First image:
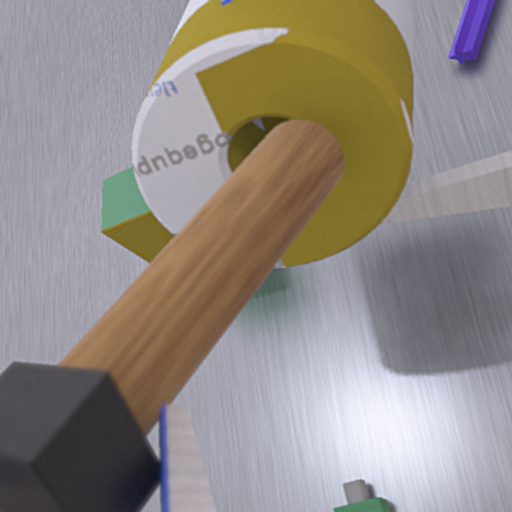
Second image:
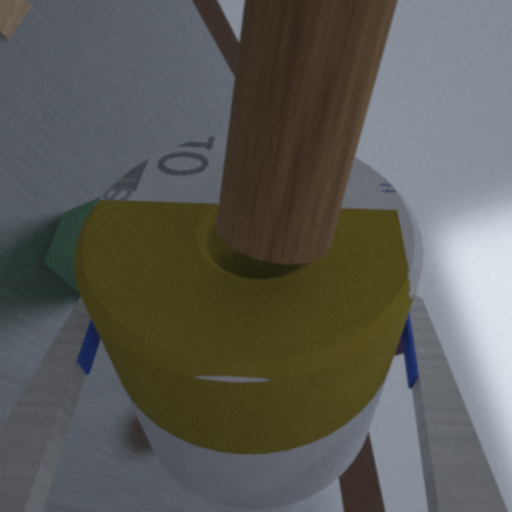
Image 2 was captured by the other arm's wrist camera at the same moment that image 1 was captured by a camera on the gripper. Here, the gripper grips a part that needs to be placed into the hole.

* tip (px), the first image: [302, 159]
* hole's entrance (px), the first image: [269, 160]
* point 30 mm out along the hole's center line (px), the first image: [252, 231]
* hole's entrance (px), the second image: [260, 231]
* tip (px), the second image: [273, 232]
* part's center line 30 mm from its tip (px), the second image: [309, 55]
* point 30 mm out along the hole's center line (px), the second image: [257, 100]
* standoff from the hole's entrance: 10 mm
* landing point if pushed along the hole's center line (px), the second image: [274, 270]
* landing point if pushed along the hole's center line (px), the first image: [306, 136]
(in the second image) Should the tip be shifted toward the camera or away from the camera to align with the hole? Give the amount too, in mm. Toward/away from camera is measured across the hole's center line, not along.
away, 11 mm
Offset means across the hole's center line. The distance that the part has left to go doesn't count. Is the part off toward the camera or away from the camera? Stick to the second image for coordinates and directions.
toward the camera
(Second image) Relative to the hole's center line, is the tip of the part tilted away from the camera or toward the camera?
toward
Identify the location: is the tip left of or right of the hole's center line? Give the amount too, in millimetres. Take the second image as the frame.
right, 3 mm
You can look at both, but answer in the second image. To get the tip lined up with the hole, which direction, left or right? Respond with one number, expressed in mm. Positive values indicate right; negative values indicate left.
-3
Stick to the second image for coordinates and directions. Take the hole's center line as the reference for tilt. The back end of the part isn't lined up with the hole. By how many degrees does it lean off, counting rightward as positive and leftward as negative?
+10°
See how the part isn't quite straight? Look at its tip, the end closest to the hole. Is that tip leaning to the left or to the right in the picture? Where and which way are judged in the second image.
Left
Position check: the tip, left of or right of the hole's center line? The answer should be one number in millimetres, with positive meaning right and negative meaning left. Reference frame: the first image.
8
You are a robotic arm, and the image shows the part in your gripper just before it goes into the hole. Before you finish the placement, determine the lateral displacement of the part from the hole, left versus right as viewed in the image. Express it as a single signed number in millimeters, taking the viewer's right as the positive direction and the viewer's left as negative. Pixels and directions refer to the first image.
+8 mm
